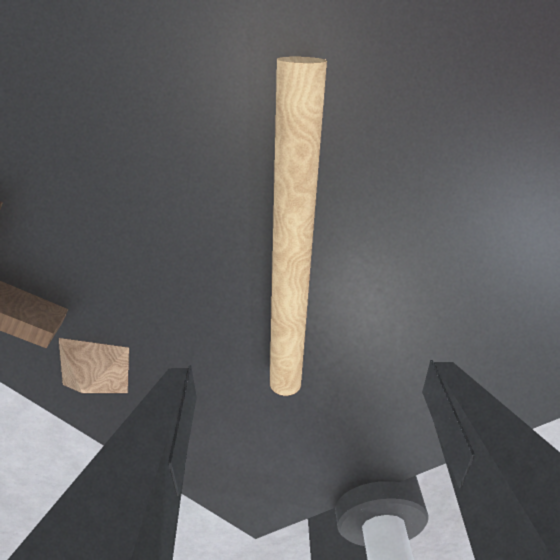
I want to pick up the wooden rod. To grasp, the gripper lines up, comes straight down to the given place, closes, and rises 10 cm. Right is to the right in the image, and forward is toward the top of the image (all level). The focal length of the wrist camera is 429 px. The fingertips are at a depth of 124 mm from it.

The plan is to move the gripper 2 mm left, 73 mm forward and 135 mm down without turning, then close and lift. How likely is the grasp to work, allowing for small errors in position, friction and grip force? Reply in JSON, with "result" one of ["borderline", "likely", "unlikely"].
{"result": "borderline"}
